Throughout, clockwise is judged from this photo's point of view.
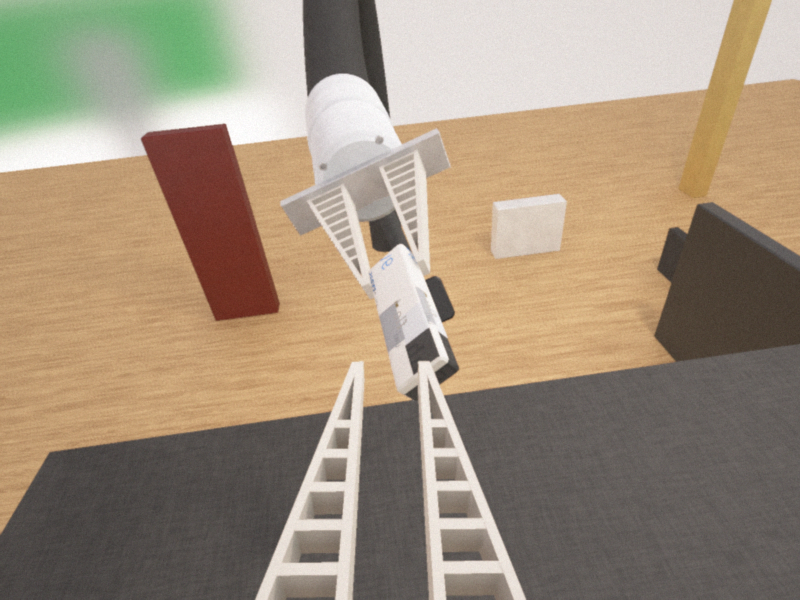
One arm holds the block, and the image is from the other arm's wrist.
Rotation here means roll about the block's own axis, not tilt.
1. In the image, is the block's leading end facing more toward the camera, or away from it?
toward

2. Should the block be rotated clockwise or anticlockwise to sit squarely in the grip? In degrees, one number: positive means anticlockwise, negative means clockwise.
-21
